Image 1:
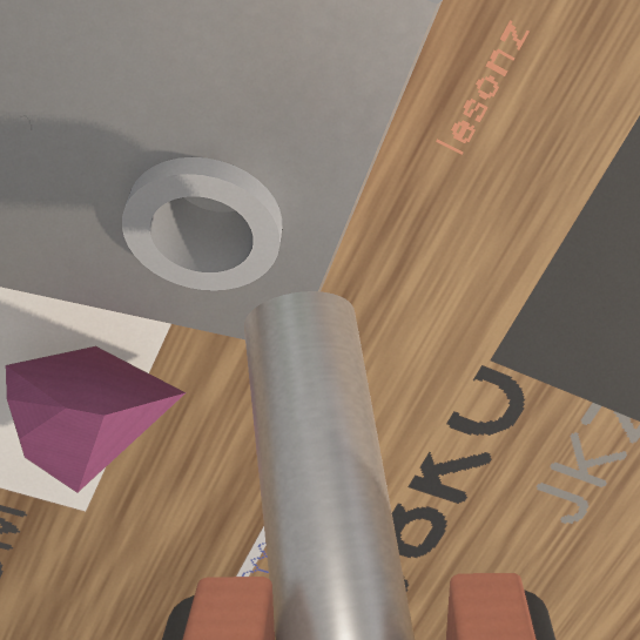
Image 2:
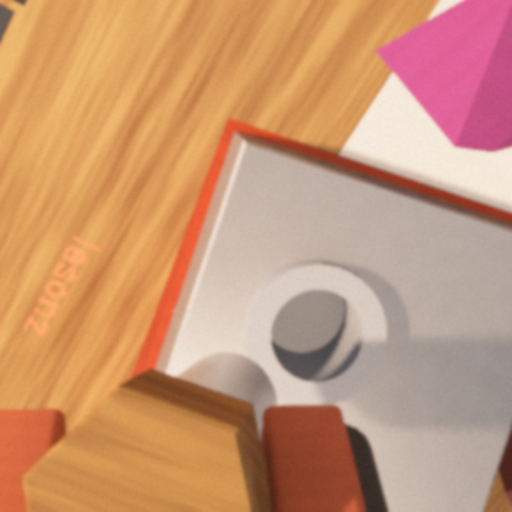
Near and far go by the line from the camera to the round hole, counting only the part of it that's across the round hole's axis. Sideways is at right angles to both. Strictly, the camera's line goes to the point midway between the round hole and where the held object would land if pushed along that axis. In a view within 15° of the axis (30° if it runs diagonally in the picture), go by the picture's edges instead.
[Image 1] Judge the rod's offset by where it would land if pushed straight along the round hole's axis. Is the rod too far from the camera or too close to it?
Too close to the camera, by 8 mm.
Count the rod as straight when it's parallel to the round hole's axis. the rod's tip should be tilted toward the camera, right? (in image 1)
no
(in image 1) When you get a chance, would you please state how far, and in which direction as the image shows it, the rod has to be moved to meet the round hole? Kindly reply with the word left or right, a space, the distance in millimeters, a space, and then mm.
left 19 mm
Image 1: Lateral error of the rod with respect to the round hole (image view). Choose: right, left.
Right
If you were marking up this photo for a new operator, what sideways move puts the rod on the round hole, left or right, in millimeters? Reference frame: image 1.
Left, 19 mm
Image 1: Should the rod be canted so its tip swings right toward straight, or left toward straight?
Right
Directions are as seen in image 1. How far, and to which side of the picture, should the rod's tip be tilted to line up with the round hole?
13.0° to the right
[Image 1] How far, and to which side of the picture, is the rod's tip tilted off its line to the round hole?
13.0° to the left
